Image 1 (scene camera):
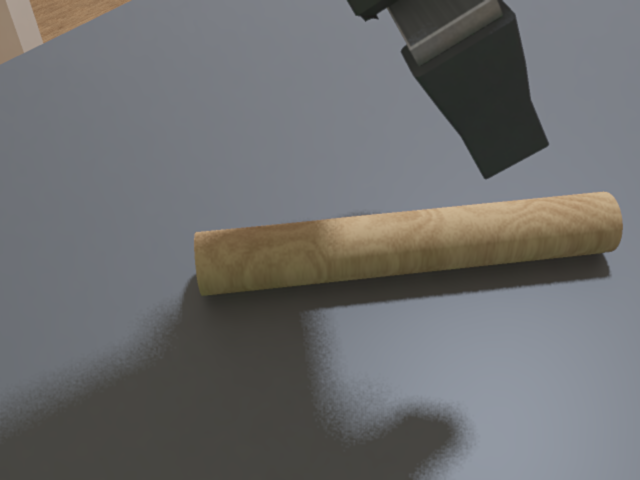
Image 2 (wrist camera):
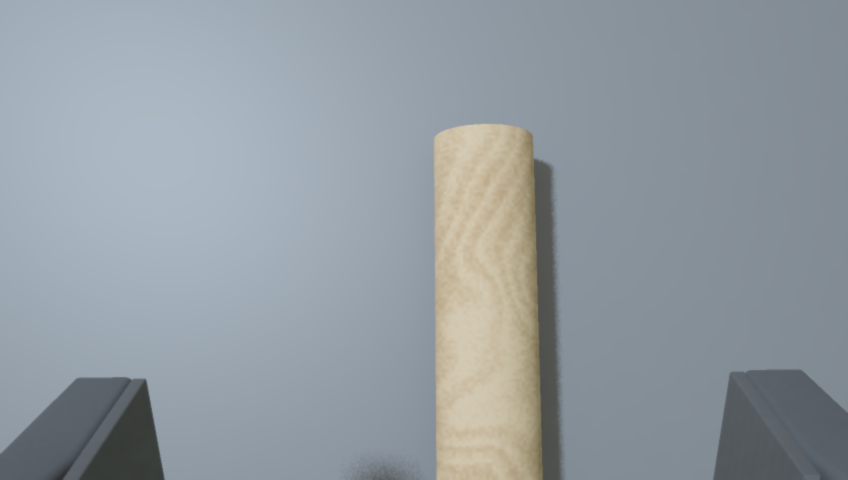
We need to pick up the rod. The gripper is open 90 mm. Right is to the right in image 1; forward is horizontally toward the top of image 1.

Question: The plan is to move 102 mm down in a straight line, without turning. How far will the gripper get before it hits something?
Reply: About 76 mm
